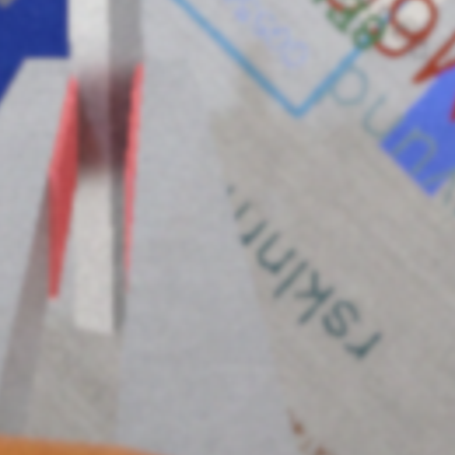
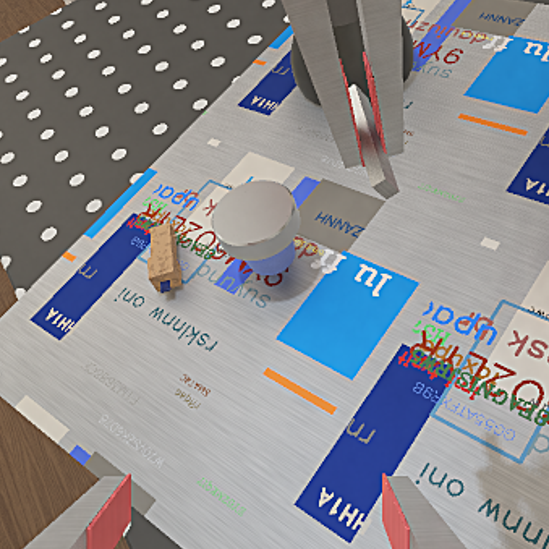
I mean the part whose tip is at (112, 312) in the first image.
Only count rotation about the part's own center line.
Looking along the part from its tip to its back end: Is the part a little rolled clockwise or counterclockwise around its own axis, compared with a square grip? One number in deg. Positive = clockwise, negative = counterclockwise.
-25.2
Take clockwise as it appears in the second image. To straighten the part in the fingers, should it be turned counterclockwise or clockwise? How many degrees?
Clockwise, 25.2°
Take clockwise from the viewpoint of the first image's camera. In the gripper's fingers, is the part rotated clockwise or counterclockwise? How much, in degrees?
Clockwise, 25.2°
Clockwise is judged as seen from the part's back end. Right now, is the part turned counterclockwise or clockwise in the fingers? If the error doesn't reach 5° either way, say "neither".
Clockwise
